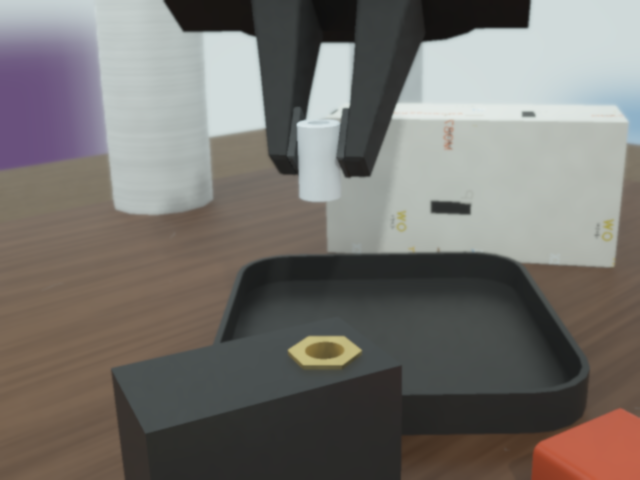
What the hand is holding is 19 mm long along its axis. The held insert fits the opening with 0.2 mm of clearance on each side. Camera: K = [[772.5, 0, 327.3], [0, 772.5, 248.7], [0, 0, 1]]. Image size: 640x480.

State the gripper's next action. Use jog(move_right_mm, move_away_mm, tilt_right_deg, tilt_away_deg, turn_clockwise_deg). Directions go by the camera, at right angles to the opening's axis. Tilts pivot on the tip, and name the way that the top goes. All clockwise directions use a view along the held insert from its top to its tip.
jog(0.1, 0.0, 0, 0, 0)
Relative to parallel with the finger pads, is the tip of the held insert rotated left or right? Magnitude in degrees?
0 deg
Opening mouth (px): (324, 350)
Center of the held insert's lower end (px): (320, 196)
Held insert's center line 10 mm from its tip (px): (319, 158)
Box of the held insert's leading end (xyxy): [299, 191, 341, 201]
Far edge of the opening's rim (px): (324, 341)
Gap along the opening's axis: 45 mm
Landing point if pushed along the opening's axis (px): (324, 350)
